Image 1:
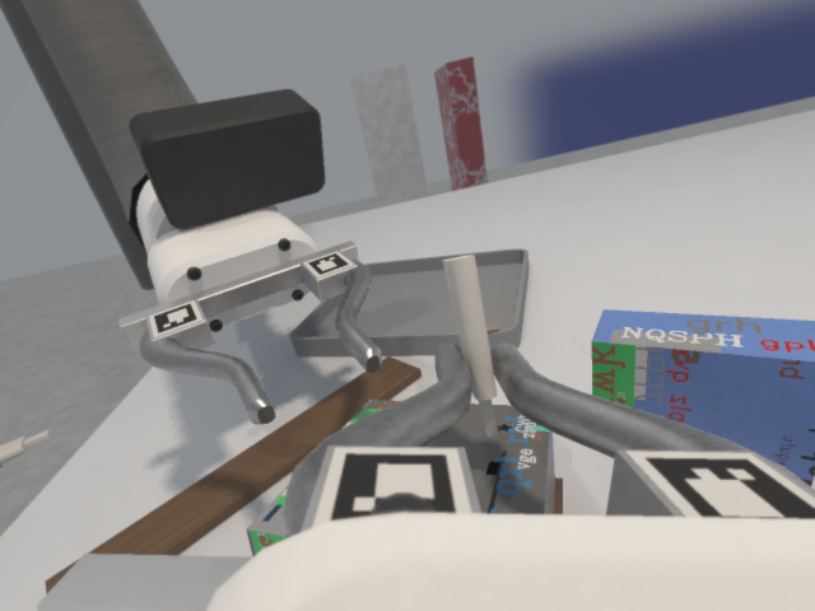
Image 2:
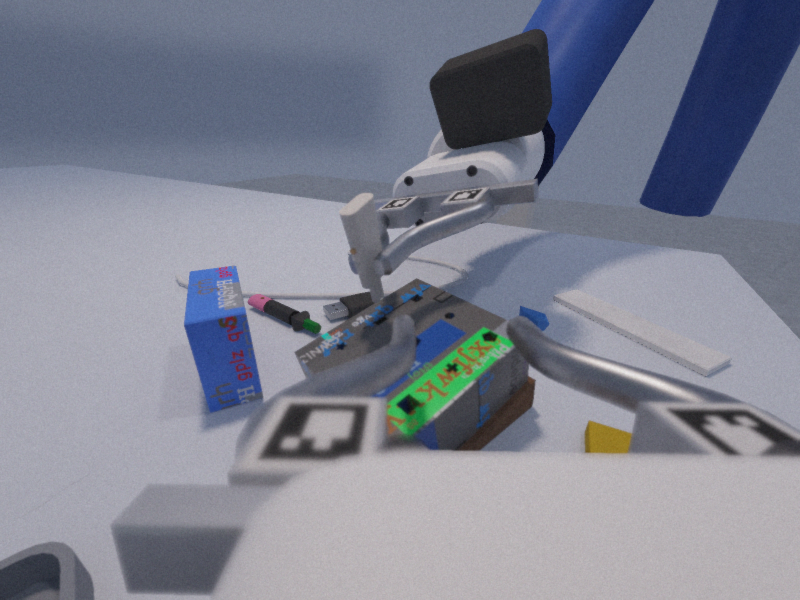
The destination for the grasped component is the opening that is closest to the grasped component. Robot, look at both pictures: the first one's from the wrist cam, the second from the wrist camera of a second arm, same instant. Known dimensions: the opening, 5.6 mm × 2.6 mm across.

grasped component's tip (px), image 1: (490, 432)
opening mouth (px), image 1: (492, 468)
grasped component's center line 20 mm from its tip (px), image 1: (475, 350)
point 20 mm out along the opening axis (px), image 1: (486, 392)
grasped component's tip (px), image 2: (378, 298)
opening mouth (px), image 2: (381, 320)
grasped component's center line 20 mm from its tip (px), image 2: (369, 257)
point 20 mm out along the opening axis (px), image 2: (371, 280)
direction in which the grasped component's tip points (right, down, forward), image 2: [0.13, 0.74, 0.66]
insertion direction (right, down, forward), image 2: [0.16, 0.81, 0.56]
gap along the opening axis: 10.4 mm
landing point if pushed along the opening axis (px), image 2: (383, 318)
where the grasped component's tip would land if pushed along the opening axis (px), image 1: (494, 471)

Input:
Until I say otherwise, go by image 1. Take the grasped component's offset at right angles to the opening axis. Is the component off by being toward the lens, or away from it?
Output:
Toward the lens, 1.5 mm.

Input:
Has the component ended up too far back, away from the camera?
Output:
No

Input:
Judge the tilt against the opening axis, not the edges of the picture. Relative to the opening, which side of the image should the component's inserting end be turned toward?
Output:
Left

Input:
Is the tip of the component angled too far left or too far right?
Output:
Too far right

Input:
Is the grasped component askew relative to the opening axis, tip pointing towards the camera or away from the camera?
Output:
towards

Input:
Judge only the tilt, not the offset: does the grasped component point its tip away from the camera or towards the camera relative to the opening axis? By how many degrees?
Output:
4.6° towards

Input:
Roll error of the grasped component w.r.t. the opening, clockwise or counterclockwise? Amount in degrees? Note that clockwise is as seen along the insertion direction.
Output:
20.5° counterclockwise

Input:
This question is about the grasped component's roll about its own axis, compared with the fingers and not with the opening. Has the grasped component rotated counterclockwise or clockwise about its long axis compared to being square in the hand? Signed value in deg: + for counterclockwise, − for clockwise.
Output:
-0.7

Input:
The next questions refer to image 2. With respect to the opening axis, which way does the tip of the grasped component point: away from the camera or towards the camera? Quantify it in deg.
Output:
7.0° away
